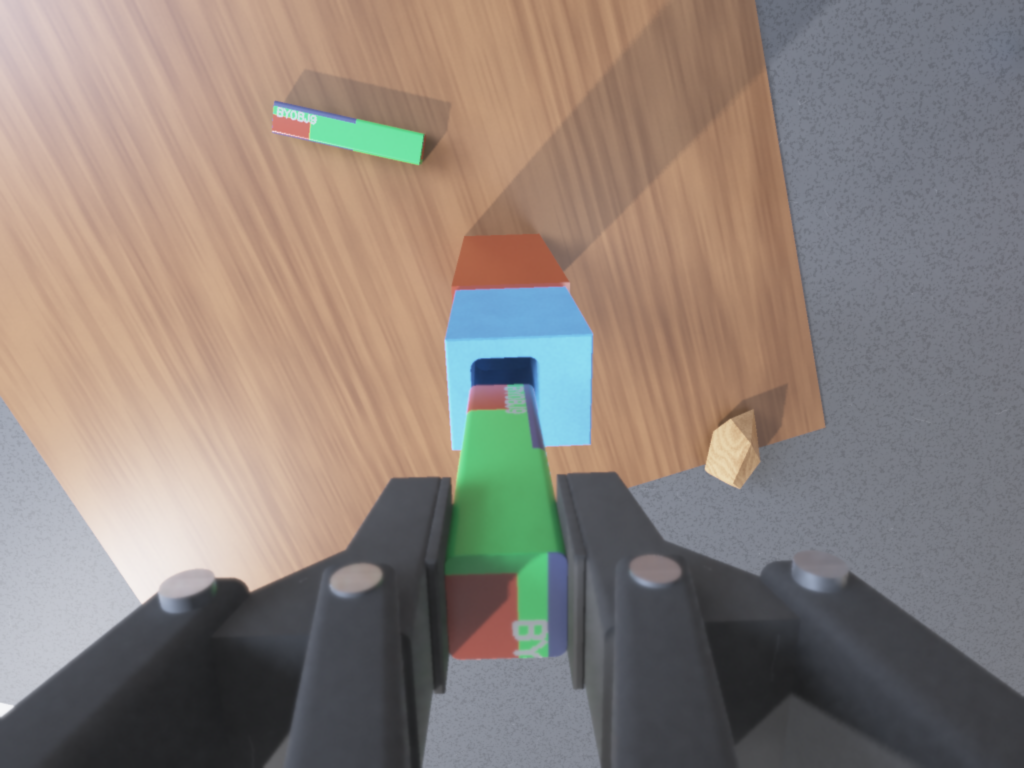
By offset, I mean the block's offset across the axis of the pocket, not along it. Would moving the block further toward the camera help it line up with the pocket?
No

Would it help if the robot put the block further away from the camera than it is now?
Yes

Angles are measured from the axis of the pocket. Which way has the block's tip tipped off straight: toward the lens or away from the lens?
Away from the lens, by 4.6°.

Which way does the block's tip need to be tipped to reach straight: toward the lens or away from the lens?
Toward the lens, by 4.6°.

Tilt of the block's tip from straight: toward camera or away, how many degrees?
Away, 4.6°

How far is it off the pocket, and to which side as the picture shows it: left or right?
1.2 mm to the left

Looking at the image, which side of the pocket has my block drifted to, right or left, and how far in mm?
Left, 1.2 mm
